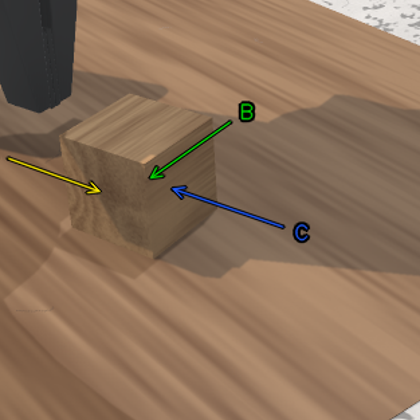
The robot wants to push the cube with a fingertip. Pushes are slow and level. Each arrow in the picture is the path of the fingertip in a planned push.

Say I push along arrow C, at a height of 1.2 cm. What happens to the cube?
It slides along with almost no turn.
